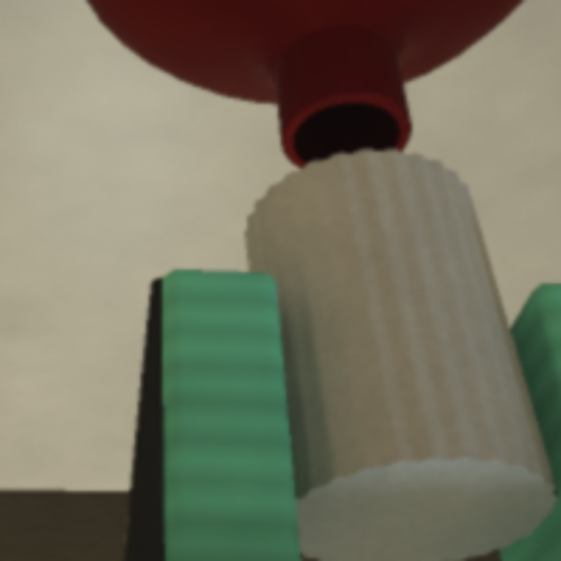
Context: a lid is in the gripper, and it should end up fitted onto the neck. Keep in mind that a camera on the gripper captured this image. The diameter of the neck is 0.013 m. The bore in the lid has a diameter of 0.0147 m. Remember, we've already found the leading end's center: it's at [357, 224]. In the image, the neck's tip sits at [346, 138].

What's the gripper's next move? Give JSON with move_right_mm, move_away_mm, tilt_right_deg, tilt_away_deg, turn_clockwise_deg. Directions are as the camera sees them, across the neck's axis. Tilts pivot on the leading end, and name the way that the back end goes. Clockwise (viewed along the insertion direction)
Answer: {"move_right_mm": 0.1, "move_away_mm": 3.2, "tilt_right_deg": -2, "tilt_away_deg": 1, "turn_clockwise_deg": 0}
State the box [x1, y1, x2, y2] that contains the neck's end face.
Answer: [281, 93, 412, 179]
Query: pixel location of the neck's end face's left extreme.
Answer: [281, 148]
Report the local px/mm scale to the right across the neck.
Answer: 10.2
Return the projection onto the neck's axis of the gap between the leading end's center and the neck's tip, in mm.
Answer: 13 mm
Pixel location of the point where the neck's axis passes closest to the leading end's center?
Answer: [361, 244]
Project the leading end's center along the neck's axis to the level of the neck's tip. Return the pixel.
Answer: [341, 117]
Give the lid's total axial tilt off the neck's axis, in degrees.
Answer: 3 degrees
